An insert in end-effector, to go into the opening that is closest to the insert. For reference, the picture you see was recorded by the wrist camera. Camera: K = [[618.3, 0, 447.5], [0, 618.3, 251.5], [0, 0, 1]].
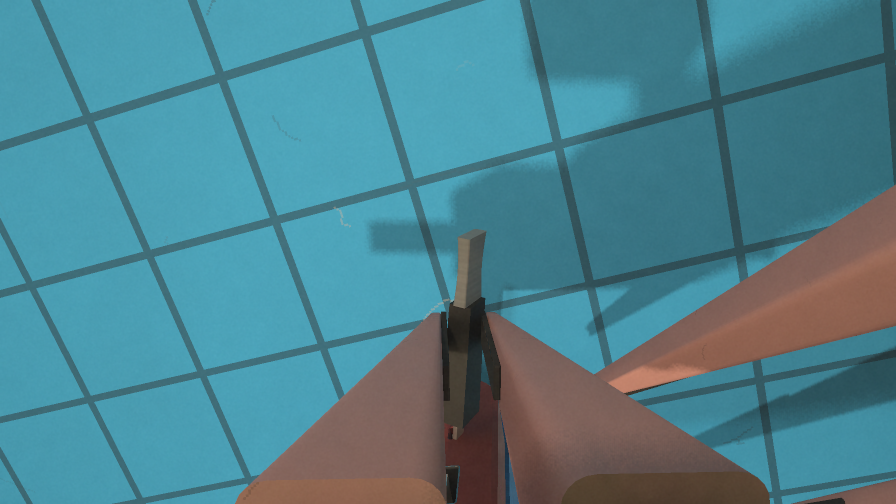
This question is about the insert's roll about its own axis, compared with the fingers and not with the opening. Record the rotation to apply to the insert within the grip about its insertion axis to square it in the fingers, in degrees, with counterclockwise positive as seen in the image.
+28°
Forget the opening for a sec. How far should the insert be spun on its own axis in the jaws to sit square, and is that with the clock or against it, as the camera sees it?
28 degrees against the clock
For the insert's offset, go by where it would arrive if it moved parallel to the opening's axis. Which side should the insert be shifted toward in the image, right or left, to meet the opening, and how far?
Left, 1.2 mm
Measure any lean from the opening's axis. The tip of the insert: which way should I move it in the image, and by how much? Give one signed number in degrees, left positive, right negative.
-12°
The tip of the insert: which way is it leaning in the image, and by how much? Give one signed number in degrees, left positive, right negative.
12°
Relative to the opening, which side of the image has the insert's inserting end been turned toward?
Left
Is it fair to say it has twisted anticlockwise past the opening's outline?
No
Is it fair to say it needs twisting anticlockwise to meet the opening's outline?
Yes
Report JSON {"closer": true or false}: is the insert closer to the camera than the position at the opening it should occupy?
{"closer": true}
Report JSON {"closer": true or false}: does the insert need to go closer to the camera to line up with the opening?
{"closer": false}
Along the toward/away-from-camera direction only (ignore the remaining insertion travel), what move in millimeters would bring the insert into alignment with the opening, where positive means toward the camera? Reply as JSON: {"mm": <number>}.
{"mm": -2.2}
